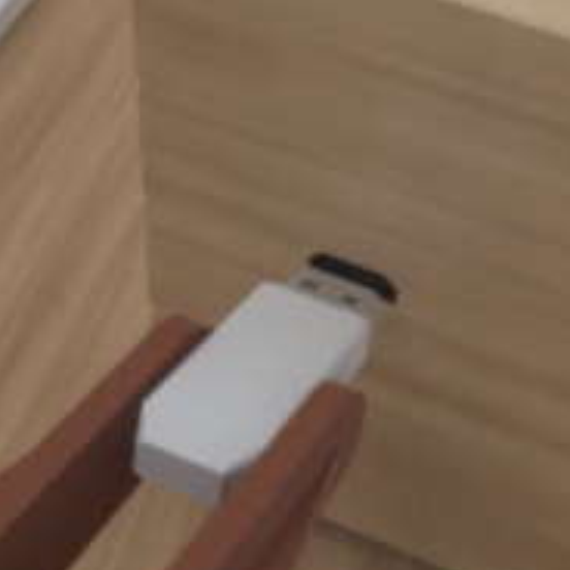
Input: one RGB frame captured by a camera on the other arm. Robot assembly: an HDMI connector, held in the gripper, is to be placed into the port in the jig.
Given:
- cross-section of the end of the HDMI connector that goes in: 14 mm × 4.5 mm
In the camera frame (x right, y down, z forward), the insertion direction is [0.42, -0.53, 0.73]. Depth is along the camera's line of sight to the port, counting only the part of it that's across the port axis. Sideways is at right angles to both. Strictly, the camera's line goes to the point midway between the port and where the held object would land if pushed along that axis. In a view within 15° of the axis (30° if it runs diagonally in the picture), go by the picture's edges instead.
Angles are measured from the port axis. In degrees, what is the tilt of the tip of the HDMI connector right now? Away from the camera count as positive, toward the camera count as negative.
+11.0°

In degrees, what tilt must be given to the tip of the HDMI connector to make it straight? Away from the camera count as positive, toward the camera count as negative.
-11.0°

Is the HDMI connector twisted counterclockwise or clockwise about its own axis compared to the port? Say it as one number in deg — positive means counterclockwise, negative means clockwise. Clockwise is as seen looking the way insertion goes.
-2.7

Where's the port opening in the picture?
(352, 276)

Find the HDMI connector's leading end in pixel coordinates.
(340, 291)

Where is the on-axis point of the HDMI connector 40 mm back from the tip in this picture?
(203, 444)

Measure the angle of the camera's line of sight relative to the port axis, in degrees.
47.5 degrees

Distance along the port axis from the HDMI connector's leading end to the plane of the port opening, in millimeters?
3.7 mm

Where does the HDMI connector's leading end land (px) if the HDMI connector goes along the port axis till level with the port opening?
(352, 276)

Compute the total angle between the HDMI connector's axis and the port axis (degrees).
11.1 degrees
